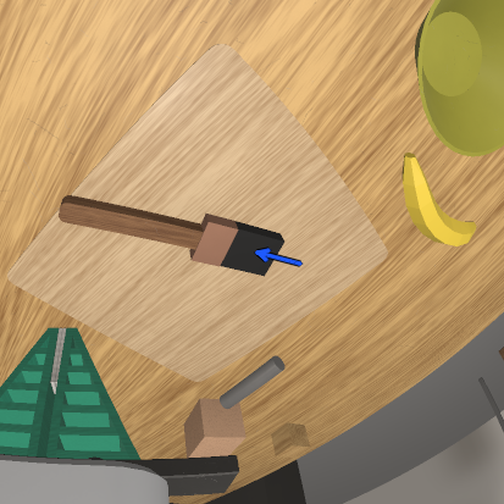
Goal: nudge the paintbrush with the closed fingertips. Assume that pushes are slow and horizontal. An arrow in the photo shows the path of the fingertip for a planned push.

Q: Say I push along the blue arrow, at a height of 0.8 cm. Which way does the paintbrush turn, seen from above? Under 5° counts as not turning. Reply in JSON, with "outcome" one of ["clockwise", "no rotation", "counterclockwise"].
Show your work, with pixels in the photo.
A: The push goes from (299, 263) to (257, 252).
In the photo, it goes mostly left.
The center of mass is at (193, 235).
The push's line passes through the center of mass.
Pushing left, through the center of mass, slides it with almost no turn.
Answer: {"outcome": "no rotation"}
